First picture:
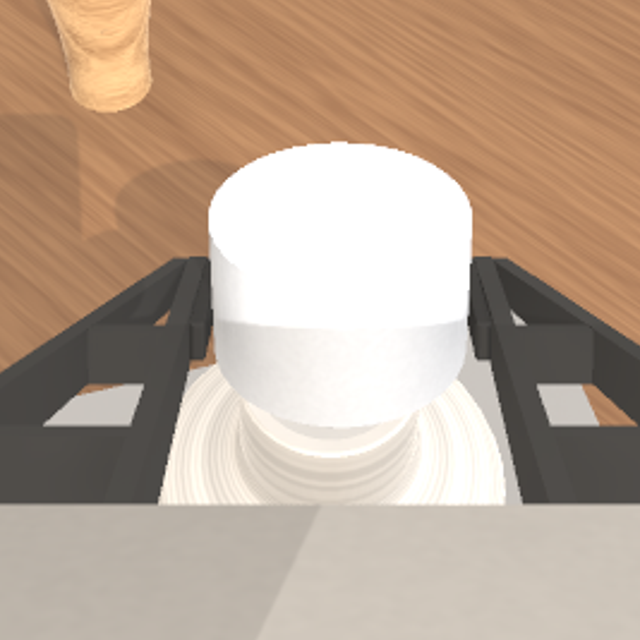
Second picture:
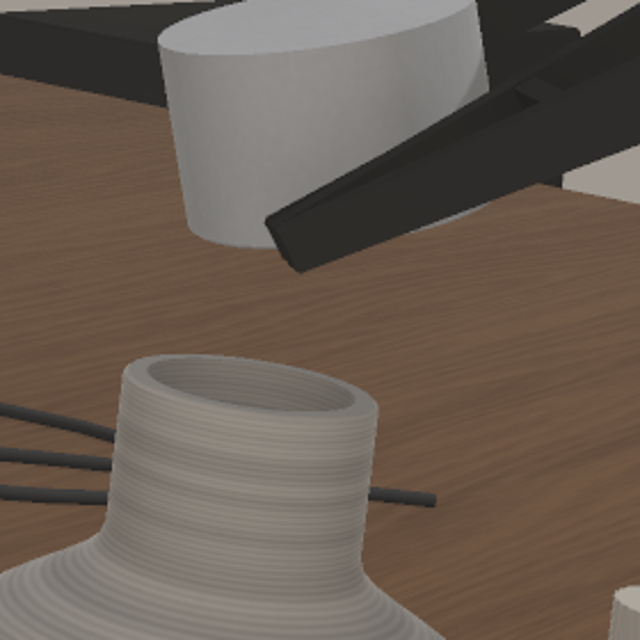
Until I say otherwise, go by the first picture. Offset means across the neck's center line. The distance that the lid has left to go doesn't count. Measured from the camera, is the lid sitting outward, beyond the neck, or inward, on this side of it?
Inward
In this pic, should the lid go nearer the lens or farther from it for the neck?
Farther
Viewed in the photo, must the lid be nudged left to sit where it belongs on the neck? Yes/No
Yes
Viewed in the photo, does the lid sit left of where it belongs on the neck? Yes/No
No
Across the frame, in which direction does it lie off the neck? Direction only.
right
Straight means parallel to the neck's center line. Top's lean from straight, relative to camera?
16° away from the camera.
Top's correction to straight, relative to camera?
16° toward the camera.
